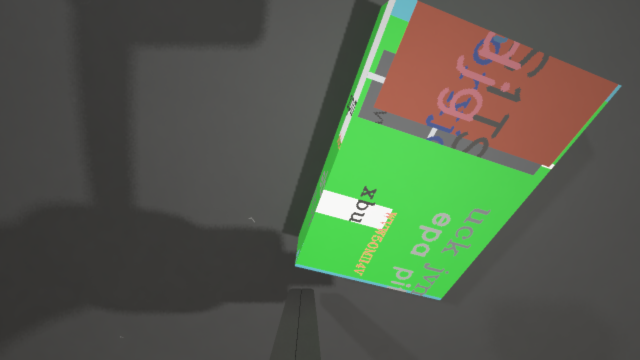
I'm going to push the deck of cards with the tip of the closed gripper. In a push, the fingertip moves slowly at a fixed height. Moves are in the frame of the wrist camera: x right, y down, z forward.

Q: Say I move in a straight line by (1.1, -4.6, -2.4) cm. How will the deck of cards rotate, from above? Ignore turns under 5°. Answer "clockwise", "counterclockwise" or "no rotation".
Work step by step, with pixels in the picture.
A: The push goes from (302, 293) to (328, 193).
In the picture, it goes mostly up.
The center of mass is at (416, 181).
The push's line passes left of the center of mass.
Pushing up, left of the center of mass, turns it clockwise.
Answer: clockwise

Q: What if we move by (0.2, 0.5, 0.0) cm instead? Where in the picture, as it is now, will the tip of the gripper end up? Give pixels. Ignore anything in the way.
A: (305, 305)
